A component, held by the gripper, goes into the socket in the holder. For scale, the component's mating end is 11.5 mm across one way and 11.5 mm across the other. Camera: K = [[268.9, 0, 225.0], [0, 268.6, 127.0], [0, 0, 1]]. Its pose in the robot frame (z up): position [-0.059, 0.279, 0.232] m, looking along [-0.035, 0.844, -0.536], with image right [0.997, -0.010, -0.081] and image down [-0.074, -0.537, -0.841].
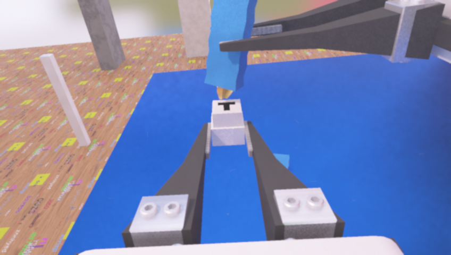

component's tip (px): [222, 97]
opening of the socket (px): [226, 106]
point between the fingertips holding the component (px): [219, 40]
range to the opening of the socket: 17.8 cm
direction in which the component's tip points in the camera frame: [-0.13, 0.88, 0.46]
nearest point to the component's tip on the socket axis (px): [226, 100]
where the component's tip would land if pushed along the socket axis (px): [222, 103]
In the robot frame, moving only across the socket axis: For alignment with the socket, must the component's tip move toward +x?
yes
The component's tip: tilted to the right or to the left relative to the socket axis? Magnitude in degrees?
left, 10.3°
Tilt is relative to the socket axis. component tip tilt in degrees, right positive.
-10.3
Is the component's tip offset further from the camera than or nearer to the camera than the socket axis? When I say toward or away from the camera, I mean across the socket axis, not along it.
further
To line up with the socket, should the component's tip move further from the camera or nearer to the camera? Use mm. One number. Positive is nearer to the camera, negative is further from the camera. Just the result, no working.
4.7
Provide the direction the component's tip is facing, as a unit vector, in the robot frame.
[-0.21, -0.09, -0.97]
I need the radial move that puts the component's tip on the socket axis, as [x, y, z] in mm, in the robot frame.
[2.6, -4.7, -0.1]
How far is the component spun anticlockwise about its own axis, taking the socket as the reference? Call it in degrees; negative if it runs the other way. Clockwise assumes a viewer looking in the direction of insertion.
-26.7
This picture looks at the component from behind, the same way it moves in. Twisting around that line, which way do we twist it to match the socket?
Counterclockwise.
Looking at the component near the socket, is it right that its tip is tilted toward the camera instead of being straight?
Yes
